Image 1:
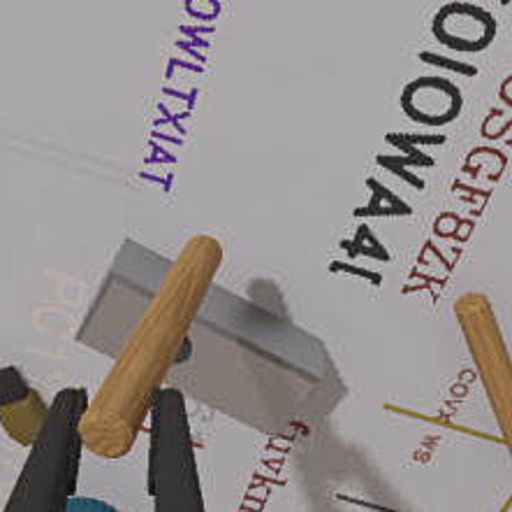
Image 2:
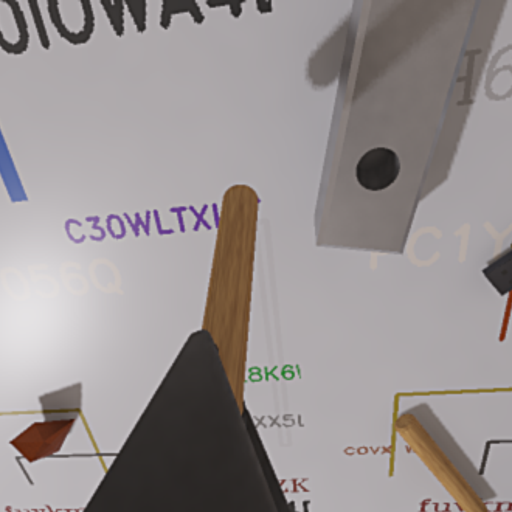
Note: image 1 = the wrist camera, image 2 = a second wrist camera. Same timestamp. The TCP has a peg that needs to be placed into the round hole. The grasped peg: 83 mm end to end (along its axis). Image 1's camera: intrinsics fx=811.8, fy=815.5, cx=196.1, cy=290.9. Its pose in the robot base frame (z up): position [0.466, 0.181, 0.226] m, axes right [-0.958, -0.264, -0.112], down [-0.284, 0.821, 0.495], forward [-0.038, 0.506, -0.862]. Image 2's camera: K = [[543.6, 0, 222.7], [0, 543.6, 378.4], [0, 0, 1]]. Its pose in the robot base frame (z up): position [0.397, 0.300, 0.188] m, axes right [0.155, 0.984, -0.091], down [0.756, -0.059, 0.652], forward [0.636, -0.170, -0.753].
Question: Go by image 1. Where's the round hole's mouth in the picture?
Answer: (172, 347)
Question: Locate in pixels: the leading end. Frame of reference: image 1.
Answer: (204, 250)
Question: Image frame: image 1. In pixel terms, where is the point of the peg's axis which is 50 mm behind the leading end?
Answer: (153, 346)
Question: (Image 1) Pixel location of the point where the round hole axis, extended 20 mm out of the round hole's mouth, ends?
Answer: (162, 387)
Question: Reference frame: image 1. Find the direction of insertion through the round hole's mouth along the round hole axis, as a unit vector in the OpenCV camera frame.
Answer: [0.11, -0.49, 0.86]
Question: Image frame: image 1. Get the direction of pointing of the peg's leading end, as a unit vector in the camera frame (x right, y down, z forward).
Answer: [0.23, -0.45, 0.87]
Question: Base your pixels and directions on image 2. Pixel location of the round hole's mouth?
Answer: (377, 169)
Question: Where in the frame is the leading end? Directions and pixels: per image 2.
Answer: (240, 198)
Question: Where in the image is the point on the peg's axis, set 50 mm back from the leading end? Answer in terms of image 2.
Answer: (227, 312)
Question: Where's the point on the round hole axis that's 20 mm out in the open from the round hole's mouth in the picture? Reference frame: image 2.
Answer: (387, 196)
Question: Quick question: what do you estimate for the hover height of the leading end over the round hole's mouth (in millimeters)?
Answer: 10 mm
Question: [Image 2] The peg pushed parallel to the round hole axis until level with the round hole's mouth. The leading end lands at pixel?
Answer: (243, 185)
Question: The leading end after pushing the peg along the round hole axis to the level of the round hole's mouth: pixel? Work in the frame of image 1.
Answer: (208, 234)
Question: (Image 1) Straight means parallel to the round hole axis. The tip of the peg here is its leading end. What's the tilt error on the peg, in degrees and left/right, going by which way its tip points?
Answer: 7° right
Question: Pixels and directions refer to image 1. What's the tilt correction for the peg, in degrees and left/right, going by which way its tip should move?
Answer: 7° left
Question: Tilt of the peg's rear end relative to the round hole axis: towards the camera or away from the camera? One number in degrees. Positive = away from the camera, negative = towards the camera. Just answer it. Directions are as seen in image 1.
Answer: -1
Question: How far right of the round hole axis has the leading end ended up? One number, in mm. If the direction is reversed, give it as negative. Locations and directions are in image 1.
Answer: +3
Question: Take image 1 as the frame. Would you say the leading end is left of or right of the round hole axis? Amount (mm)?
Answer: Right, 3 mm
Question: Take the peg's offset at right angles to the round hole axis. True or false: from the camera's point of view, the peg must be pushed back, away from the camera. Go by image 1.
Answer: True
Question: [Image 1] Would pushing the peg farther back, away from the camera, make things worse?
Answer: No
